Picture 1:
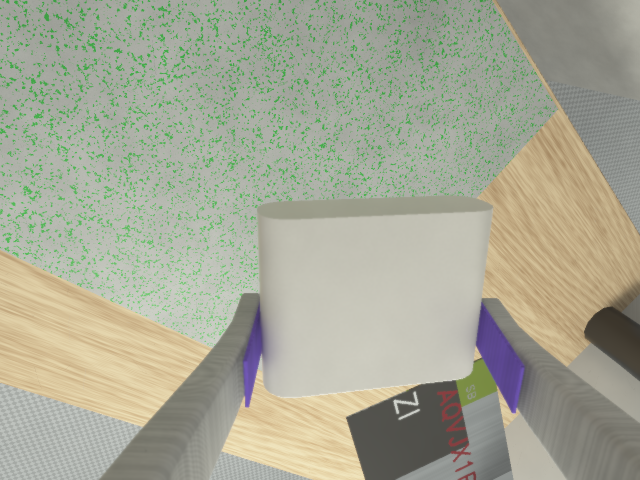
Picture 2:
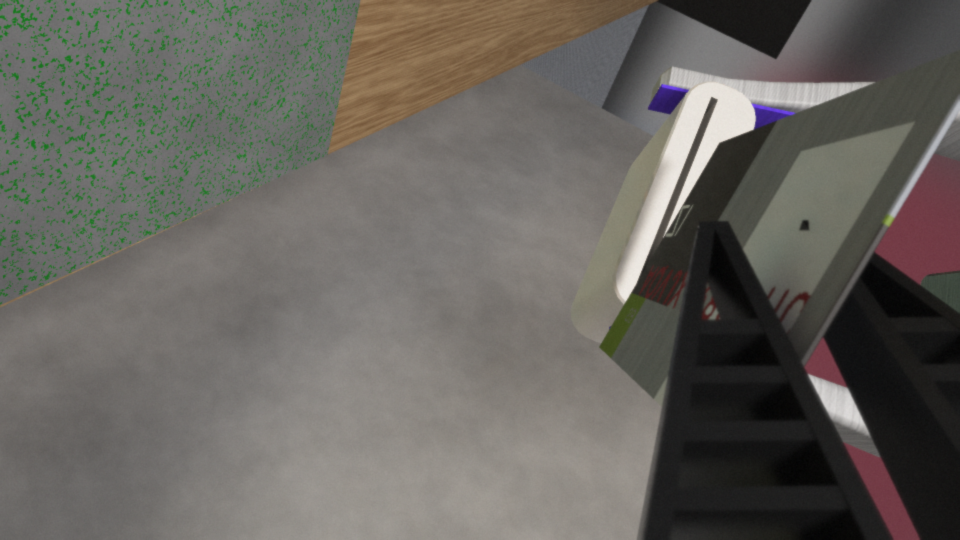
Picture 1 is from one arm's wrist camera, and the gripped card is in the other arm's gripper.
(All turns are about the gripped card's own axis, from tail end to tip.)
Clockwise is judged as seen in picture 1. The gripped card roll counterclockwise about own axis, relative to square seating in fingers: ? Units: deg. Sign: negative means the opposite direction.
30.5

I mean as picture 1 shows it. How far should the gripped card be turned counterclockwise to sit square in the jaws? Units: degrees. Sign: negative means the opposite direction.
-30.5

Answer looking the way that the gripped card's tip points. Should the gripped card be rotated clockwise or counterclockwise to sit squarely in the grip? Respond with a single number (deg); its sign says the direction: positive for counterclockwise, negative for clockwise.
30.5
